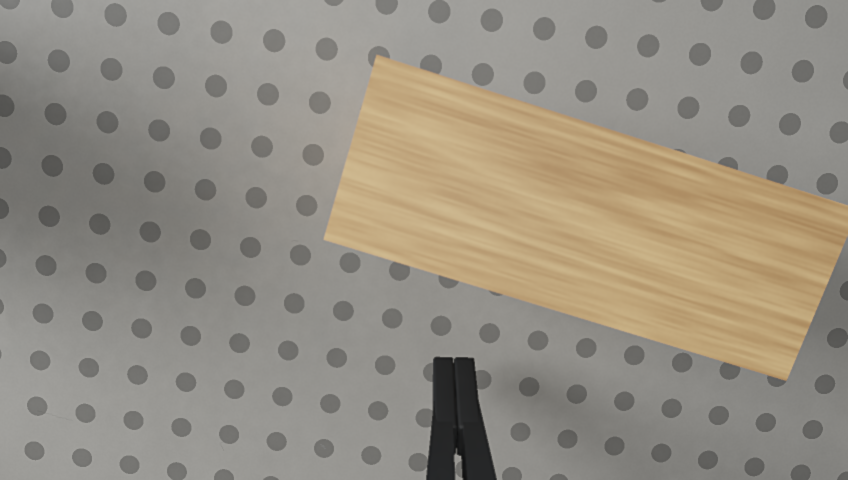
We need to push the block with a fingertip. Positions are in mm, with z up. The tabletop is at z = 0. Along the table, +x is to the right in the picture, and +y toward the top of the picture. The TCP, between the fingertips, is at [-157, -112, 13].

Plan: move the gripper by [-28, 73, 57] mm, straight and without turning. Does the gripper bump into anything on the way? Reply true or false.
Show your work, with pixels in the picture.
Path of the gripper's tip: [453, 370] to [325, 114]
Height above the table: 13 mm to 70 mm
After 48 mm, a finger hits the block at [428, 256].
Answer: true

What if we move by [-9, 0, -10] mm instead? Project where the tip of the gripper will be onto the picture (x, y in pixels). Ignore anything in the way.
[424, 359]

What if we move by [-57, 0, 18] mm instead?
[250, 395]
